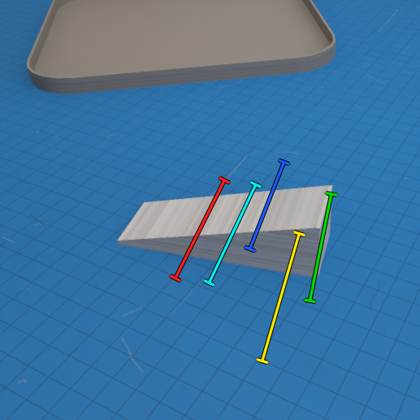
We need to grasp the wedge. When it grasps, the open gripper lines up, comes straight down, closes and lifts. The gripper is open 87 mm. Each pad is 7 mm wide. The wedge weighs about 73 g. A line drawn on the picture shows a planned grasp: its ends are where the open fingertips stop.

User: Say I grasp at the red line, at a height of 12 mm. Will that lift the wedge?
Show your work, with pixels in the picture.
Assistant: Open fingertips: [175, 278] and [224, 180]
Way in: clear.
The fingers overlap it by 5 mm from their tips.
Width at the pads: 35 mm
Once gripped, the pads press on it head-on.
Weight: about 73 g
Center of mass: [250, 227], 27 mm horizontally from the middle of where it's gripped
The pads can hold that.
Answer: Yes.
